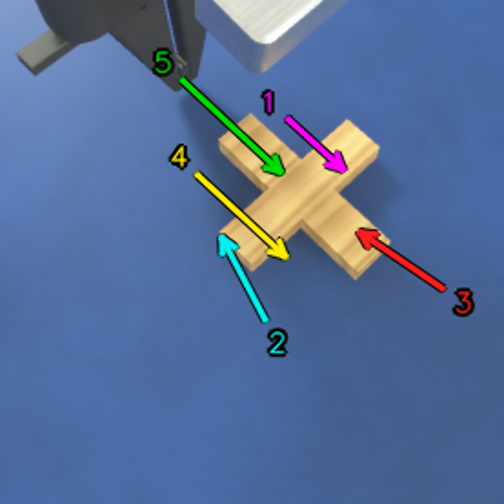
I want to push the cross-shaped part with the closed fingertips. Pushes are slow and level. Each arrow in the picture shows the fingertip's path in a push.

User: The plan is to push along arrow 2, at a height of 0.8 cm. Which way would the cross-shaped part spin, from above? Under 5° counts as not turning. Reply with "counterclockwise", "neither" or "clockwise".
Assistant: clockwise
